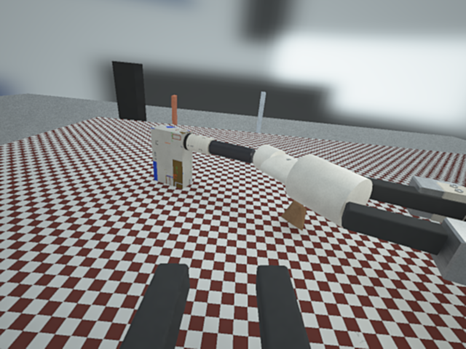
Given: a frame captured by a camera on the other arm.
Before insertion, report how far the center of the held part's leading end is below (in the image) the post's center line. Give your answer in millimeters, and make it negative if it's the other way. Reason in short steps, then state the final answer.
Leading end at [263, 156], post at [253, 156]
Gap along the axis ≈ 10.9 mm
Pushed straight on, it lands at [252, 154]
Its miss has a component of 1.7 px up in the image
Scale that way ≈ 0.98 px/mm
Offset = 1.7 / 0.98 = 1.7 mm
=> -1.7

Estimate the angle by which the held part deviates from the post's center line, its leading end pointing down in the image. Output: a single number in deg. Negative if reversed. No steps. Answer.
-10

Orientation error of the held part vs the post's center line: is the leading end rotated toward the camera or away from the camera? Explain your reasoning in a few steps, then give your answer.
If it were straight, the held part would be seen about 78° from end-on
It's seen about 47° from end-on
Its tail end leans 78 - 47 = 31° toward the camera, so its leading end points away from the camera
=> away
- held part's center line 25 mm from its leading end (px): [281, 166]
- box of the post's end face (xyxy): [250, 149, 255, 162]
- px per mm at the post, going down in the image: 1.0
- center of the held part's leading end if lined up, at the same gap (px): [263, 158]
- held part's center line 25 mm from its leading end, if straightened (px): [288, 162]
